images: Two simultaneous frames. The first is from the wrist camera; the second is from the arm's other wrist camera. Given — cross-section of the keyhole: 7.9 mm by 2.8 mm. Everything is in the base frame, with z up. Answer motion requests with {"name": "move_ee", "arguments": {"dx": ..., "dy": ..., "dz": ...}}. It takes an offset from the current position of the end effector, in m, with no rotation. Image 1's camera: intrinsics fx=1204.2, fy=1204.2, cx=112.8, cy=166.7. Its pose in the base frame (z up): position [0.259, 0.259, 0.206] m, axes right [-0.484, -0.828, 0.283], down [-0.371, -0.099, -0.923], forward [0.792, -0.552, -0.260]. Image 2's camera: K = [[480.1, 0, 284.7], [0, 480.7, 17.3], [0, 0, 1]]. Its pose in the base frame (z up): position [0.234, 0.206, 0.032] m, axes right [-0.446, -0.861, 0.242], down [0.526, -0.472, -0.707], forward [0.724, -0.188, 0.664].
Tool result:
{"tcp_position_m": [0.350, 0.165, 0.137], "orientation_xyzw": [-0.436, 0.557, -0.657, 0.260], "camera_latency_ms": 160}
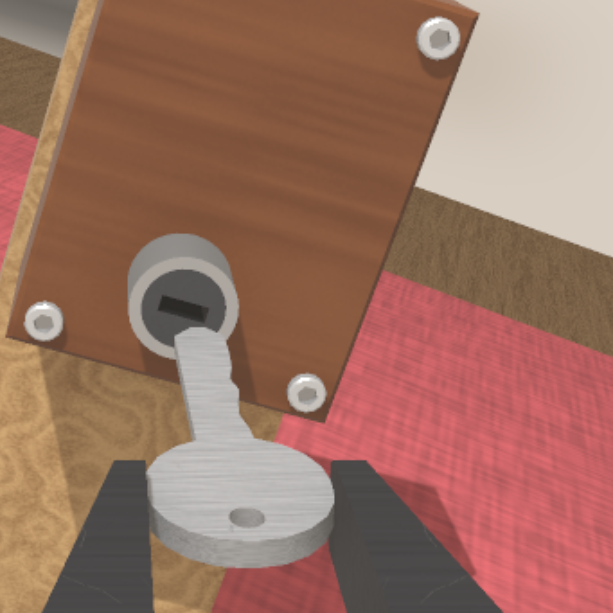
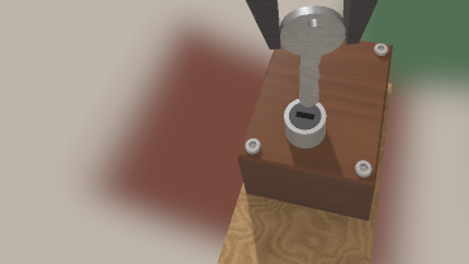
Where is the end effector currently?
[0.350, 0.165, 0.137]

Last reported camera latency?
160 ms
